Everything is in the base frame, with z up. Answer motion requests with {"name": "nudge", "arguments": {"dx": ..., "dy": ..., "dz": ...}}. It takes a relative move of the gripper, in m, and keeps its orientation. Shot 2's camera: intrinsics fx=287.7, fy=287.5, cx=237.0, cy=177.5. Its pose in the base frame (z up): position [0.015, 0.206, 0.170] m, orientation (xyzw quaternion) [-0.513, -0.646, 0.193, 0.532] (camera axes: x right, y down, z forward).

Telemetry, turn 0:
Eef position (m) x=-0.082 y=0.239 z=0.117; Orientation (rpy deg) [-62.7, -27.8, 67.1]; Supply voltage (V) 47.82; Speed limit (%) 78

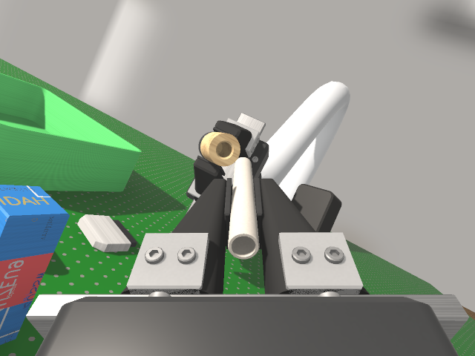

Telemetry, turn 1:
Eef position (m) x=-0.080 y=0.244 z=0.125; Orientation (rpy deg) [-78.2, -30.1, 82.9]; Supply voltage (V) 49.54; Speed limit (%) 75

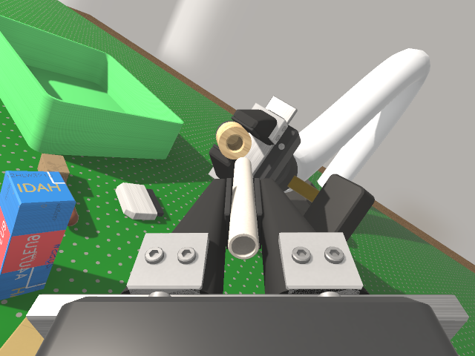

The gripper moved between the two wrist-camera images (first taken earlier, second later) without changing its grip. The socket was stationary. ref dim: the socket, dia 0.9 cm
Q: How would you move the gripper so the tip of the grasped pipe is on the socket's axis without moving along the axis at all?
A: {"name": "nudge", "arguments": {"dx": -0.001, "dy": -0.003, "dz": 0.004}}
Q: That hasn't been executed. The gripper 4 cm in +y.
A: {"name": "nudge", "arguments": {"dx": 0.000, "dy": 0.040, "dz": 0.000}}
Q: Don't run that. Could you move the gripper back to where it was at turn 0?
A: {"name": "nudge", "arguments": {"dx": -0.002, "dy": -0.005, "dz": -0.008}}
